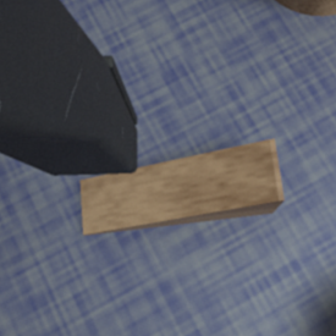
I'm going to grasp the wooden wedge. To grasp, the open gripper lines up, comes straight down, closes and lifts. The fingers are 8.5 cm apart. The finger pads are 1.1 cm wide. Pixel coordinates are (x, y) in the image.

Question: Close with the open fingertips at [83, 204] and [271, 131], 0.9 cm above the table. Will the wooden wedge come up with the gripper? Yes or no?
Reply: No
